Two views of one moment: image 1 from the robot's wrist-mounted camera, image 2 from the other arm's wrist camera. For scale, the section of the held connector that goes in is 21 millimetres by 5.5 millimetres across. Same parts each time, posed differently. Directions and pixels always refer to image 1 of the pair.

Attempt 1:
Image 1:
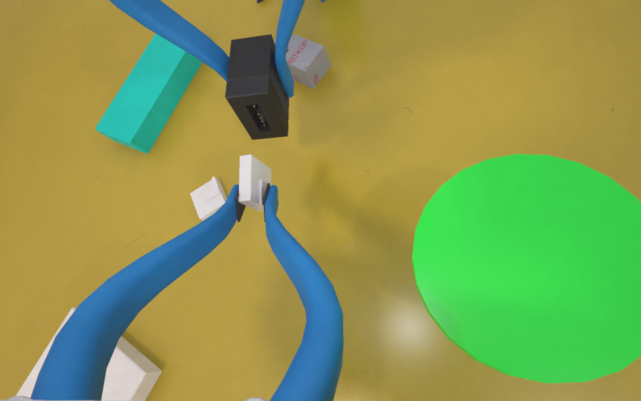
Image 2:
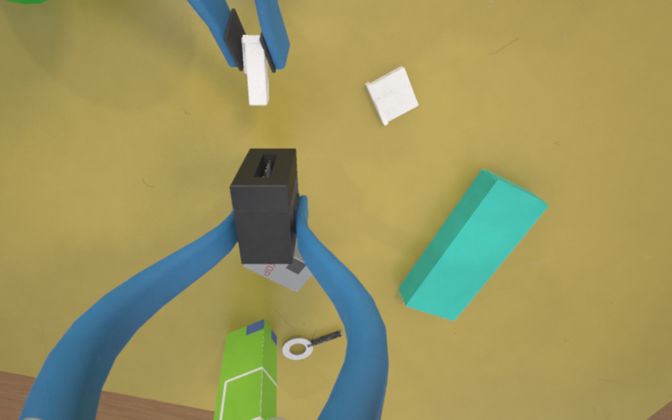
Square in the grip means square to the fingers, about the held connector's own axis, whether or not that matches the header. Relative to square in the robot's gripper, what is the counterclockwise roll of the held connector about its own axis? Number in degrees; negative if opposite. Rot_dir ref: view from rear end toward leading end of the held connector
17
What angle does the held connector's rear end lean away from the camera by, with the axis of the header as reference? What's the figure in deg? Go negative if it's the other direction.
8
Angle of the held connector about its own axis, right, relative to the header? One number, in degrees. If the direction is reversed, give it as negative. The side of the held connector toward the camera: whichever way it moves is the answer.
-7
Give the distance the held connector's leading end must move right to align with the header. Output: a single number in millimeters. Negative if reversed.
0.0
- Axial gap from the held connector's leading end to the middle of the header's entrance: 22.9 mm

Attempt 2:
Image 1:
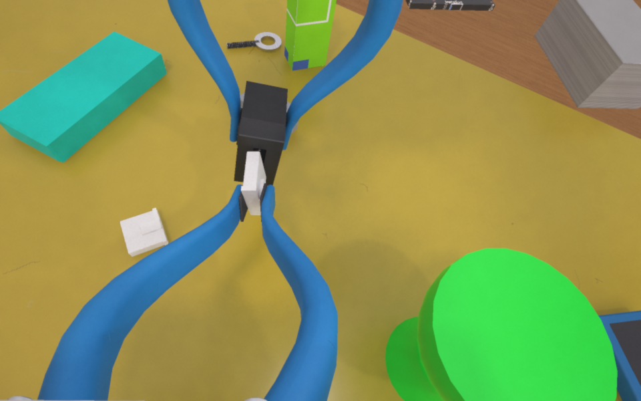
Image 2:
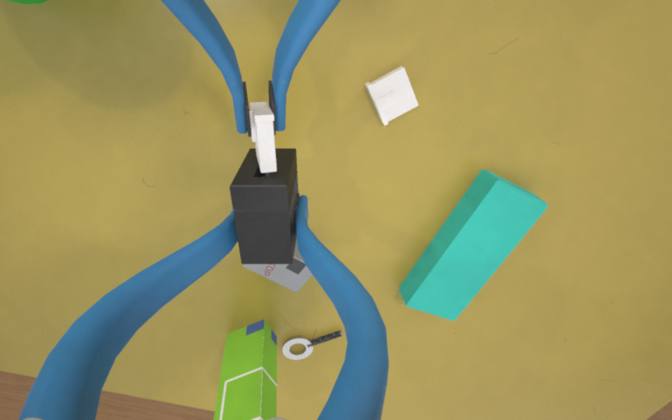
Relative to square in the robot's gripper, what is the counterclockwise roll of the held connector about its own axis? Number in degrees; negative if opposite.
1
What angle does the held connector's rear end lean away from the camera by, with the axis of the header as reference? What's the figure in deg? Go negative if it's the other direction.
4
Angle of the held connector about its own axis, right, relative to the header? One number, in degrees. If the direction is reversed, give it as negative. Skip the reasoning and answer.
-15
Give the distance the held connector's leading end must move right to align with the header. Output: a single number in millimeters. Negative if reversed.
0.0
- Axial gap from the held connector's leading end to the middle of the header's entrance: 0.8 mm

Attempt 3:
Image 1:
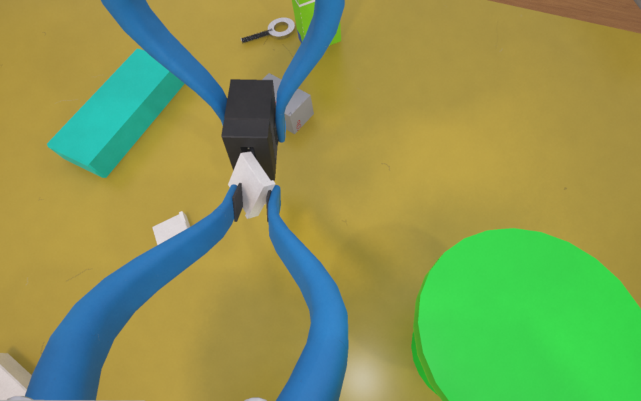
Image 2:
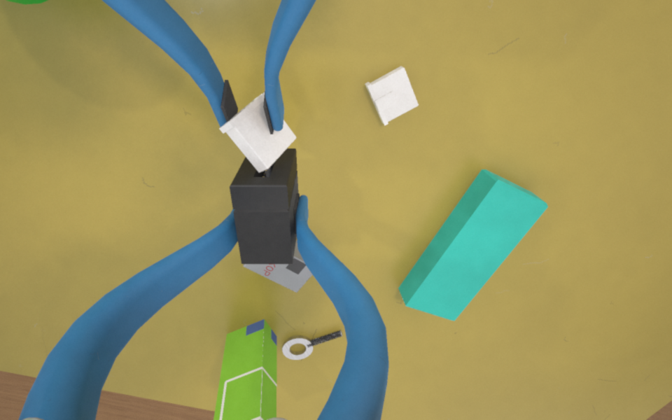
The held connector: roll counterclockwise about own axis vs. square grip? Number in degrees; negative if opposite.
-29
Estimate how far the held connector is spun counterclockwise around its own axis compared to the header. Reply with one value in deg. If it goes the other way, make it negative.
-29
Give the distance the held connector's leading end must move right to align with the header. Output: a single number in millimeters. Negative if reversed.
4.7
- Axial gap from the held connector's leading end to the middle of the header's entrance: 3.9 mm

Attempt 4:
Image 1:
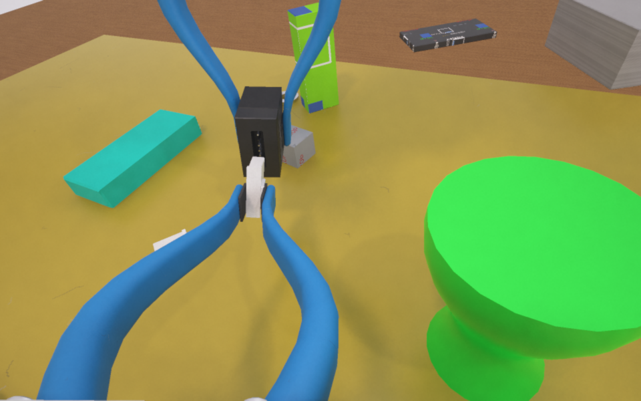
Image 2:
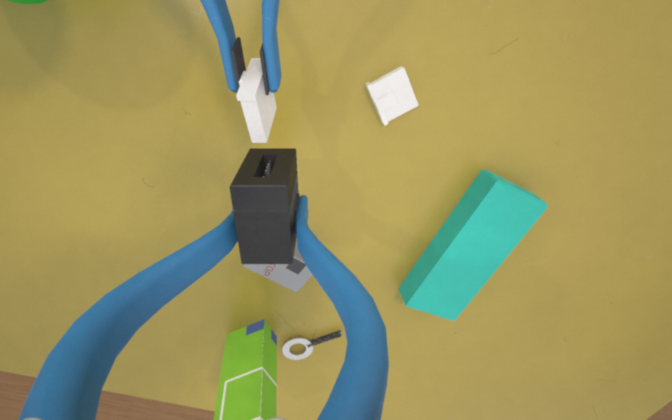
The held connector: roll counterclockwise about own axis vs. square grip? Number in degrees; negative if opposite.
-4
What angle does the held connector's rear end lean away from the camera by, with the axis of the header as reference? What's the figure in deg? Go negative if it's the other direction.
-20
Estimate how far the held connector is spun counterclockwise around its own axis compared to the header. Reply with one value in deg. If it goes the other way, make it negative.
-5
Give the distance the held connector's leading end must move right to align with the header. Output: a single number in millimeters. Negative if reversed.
-2.2
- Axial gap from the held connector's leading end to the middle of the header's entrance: 12.9 mm

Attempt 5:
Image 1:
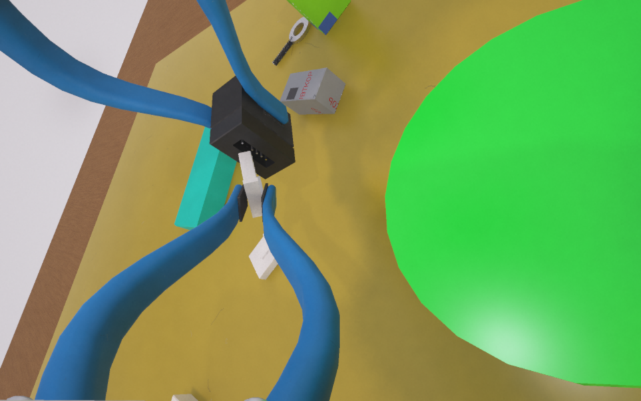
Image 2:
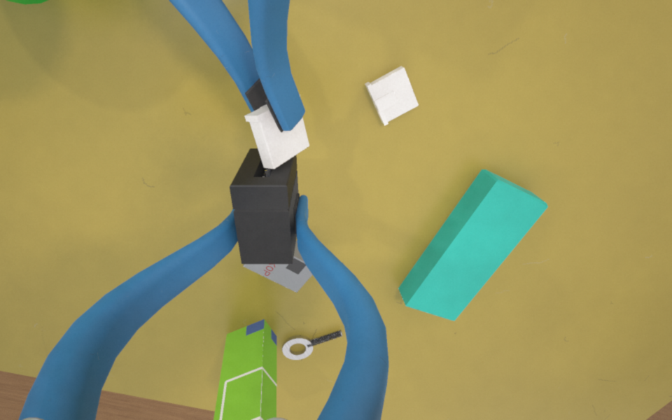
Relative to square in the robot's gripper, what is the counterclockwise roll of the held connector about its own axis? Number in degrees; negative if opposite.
3
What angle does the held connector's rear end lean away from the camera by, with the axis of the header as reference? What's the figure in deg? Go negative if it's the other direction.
-8
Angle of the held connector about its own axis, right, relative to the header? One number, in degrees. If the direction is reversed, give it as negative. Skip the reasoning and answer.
35
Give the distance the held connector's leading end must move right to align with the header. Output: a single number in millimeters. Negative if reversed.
2.8
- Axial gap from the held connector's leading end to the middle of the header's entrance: 1.7 mm

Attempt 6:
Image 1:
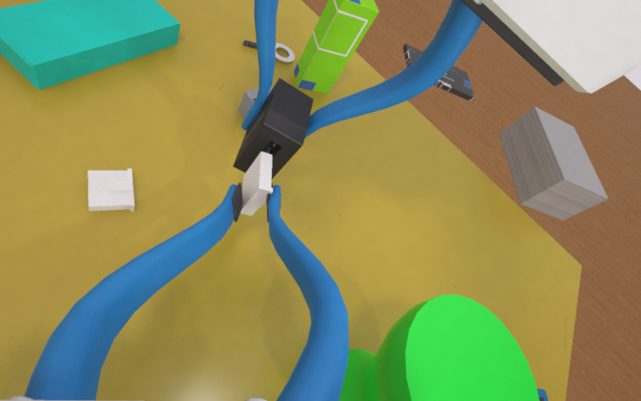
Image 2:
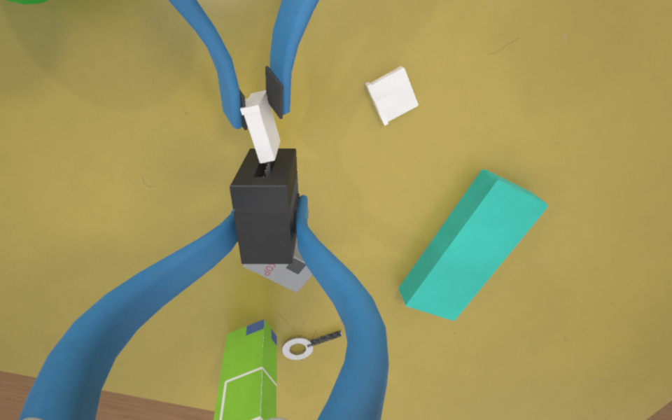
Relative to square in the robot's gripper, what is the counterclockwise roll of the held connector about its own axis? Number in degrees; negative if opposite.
-30
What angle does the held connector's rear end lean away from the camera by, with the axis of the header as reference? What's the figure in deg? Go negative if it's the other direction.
3
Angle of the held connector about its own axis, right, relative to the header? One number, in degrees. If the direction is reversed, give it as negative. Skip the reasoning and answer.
-2
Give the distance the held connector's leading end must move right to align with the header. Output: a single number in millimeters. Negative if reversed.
2.4
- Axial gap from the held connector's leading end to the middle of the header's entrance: 3.7 mm
